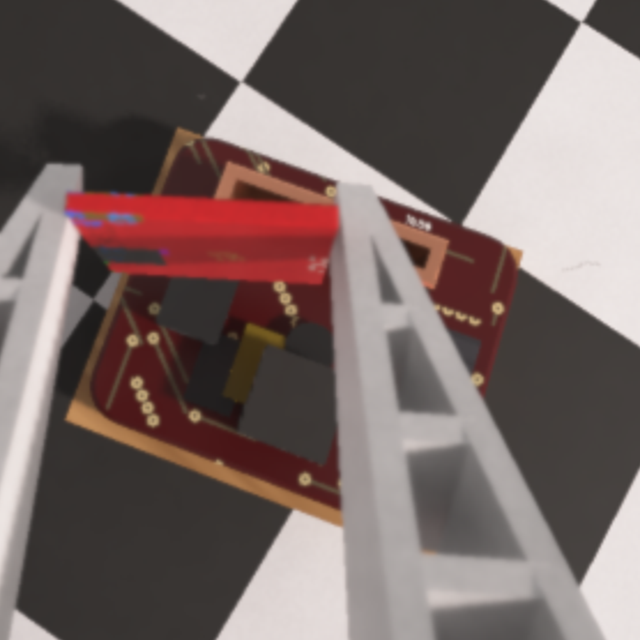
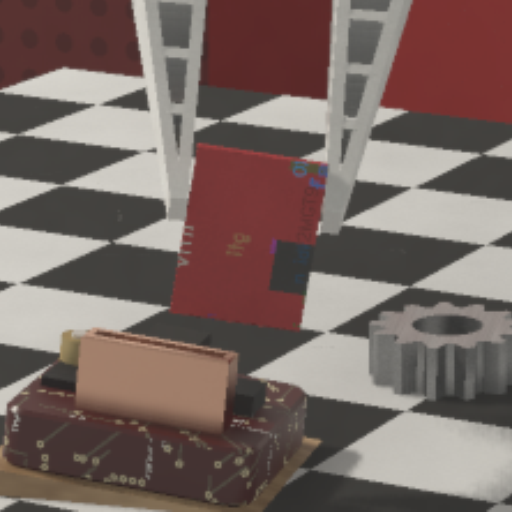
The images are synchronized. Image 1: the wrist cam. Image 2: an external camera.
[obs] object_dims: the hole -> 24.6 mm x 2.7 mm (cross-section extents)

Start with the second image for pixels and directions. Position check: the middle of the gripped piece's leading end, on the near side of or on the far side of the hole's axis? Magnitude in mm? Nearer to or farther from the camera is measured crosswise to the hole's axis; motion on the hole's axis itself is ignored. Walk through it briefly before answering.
The second image: leading end at [234, 320], hole at [160, 343]
The first image: leading end at [216, 269], hole at [329, 223]
Let g be the gap along the axis, d the offset away from the second image's camera, and s the offset to the right in the second image
s ≈ 13.1 mm
In the second image it looks 5.3 mm out along the axis: 0.95 g + 0.32 d = 5.3
In the first image it looks -11.6 mm out along the axis: 0.22 g - 0.84 d - 0.5 s = -11.6
Solving: g = 3.3 mm, d = 6.9 mm
Answer: 6.9 mm to the far side
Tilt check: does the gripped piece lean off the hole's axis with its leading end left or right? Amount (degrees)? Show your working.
Leading end at [234, 320]
30 mm back along its center line: [261, 164]
If it were straight, that would be at [250, 162]
The difference has a component of 11.3 px right
At about 5.53 px/mm, that's 11.3 / 5.53 = 2.0 mm
Its tail end leans asin(2.0 / 30) = 4° that way, so its leading end points left
Answer: 4° left
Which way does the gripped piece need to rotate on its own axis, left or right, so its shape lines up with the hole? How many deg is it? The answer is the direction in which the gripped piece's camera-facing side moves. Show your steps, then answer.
Across its leading end, its midline runs from [169, 310] to [299, 330]
Matched to the hole, that would run from [173, 305] to [297, 336]
So it's rolled about 16° right
Answer: 16° left
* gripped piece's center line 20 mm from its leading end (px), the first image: [207, 235]
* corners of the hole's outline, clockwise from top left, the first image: [236, 178], [431, 248], [424, 269], [229, 199]
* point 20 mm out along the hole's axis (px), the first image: [353, 188]
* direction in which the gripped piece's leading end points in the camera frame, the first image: [0.08, 0.29, 0.95]
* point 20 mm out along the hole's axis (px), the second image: [170, 237]
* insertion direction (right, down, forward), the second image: [-0.11, 0.98, 0.17]
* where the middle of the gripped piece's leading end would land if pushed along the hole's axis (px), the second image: [233, 337]
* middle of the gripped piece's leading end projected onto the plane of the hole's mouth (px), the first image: [216, 273]
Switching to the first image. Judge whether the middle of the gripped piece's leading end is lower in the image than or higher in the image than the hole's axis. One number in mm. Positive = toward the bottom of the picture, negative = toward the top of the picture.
5.9
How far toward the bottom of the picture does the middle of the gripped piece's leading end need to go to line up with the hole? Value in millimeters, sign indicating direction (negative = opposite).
-5.9
